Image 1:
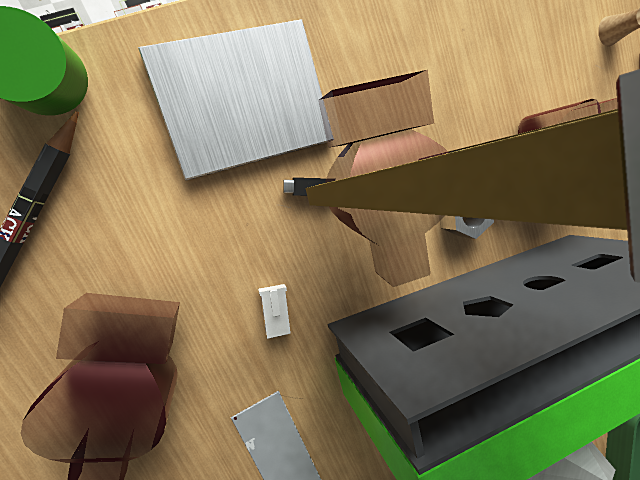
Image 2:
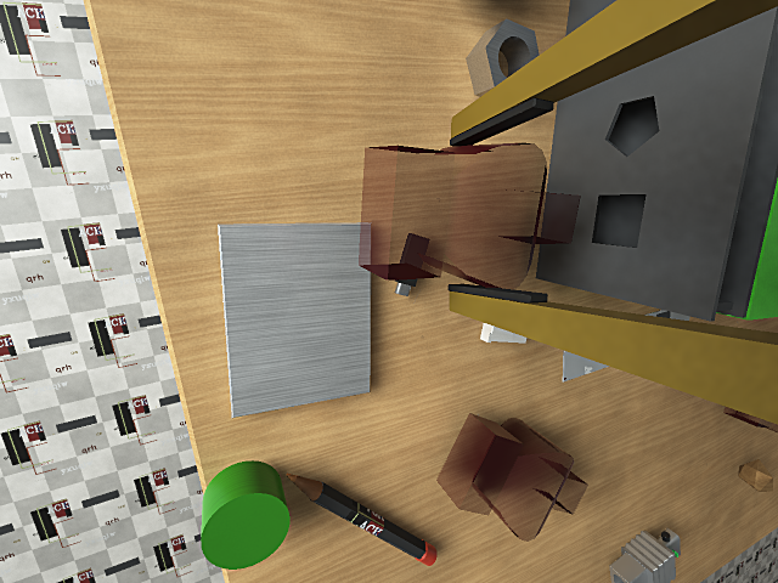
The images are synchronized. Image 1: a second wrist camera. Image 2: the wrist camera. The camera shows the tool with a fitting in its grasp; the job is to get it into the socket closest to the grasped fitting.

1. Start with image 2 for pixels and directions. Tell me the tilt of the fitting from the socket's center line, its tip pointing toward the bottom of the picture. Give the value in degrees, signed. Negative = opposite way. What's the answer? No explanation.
-1
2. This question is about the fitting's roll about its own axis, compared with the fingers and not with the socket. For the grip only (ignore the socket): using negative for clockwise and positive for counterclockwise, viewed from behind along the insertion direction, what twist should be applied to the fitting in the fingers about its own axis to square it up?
12°
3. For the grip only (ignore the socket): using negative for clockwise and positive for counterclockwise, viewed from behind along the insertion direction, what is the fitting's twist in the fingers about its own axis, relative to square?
-12°
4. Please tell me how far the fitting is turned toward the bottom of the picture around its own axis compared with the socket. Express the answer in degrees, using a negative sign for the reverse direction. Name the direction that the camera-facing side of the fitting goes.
4
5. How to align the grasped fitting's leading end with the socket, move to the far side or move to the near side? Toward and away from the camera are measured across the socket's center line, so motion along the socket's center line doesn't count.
Near side
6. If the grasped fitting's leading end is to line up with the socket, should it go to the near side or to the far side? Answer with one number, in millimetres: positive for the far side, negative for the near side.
-5.9
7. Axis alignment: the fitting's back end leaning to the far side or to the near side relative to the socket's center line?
Near side
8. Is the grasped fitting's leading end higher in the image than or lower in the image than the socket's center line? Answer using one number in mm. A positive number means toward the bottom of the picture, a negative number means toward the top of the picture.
-0.1
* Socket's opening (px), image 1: (420, 333)
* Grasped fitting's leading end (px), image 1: (401, 274)
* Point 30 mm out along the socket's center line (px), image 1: (407, 270)
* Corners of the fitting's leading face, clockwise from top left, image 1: (376, 273), (409, 263), (429, 275), (393, 287)
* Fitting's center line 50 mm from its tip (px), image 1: (383, 164)
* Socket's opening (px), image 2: (617, 220)
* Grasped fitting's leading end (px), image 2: (556, 216)
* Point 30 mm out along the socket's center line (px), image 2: (562, 217)
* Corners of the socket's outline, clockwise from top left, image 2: (598, 194), (646, 194), (637, 248), (591, 242)
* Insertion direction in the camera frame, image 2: [0.92, -0.03, 0.39]
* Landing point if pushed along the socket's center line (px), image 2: (604, 219)
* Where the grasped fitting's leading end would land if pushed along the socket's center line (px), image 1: (412, 328)
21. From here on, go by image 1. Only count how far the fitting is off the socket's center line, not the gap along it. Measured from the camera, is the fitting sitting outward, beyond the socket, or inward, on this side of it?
Outward
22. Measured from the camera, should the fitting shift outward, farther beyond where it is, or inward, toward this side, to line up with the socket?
Inward
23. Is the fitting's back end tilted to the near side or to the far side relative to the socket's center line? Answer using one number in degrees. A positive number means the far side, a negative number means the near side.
-5
